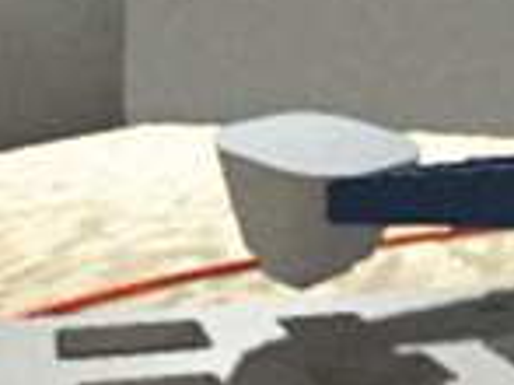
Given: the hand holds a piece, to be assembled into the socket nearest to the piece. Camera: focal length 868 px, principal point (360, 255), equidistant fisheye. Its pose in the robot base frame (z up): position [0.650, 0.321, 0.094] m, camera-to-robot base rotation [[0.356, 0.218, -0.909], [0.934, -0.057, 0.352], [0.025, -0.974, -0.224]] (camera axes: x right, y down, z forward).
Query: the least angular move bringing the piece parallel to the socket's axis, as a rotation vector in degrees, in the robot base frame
[0, -11, 0]
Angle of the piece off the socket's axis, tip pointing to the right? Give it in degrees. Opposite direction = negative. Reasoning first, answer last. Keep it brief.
Tip at (308, 271)
30 mm back along its center line: (316, 162)
If it were straight, that would be at (309, 157)
The difference has a component of 7.5 px to the right
At about 3.96 px/mm, that's 7.5 / 3.96 = 1.9 mm
Its rear end leans asin(1.9 / 30) = 4° that way, so its tip points to the left
So: -4
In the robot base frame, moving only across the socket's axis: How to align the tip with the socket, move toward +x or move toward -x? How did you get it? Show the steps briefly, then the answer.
Move to the right ≈ 4.5 mm, along [0.31, 0.95, 0.00]
Move away from the viewer ≈ -3.1 mm, along [-0.95, 0.31, 0.00]
x: 4.5 × 0.31 + -3.1 × -0.95 = 4.3 mm
So: +x
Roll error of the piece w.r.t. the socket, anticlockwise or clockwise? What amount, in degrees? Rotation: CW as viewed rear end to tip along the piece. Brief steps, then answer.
Across its tip, its midline runs from (288, 263) to (328, 281)
Matched to the socket, that would run from (300, 260) to (316, 283)
So it's rolled about 31° anticlockwise
So: Anticlockwise, 31°
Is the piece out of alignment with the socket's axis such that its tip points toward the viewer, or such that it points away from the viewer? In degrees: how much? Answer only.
Away, 11°
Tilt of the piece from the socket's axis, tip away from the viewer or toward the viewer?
Away
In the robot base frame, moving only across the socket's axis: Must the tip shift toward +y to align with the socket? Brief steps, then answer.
Move to the right ≈ 4.5 mm, along [0.31, 0.95, 0.00]
Move away from the viewer ≈ -3.1 mm, along [-0.95, 0.31, 0.00]
y: 4.5 × 0.95 + -3.1 × 0.31 = 3.3 mm
So: Yes
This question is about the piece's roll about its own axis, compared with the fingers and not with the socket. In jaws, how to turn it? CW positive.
+31°
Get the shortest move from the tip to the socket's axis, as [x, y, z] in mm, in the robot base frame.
[4.3, 3.3, 0.0]
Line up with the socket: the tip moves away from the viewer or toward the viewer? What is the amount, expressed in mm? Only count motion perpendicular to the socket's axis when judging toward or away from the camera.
Can't tell exactly from this view: probably between 8.0 mm toward and 5.0 mm away. A closer look or another angle would help.
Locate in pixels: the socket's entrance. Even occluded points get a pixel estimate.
(324, 322)
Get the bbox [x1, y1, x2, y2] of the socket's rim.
[274, 311, 375, 335]
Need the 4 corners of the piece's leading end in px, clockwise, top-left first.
(259, 274), (314, 252), (354, 269), (300, 293)
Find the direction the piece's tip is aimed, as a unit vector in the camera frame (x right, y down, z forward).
[-0.10, 0.91, 0.40]
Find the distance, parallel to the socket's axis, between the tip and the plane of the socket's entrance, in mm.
13.0 mm
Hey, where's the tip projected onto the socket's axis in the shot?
(325, 275)
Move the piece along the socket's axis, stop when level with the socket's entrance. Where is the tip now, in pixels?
(307, 319)
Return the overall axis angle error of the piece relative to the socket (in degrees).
11°
